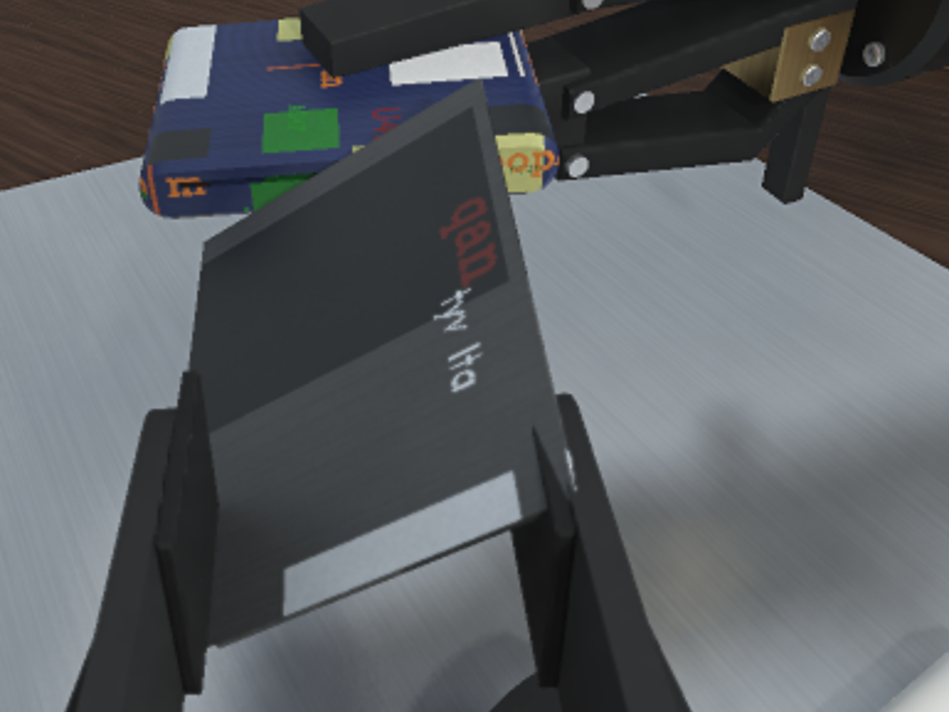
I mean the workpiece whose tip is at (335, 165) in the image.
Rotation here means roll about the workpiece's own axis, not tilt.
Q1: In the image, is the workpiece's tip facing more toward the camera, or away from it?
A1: Away
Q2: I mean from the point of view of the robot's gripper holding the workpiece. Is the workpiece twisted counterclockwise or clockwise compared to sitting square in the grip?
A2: Counterclockwise
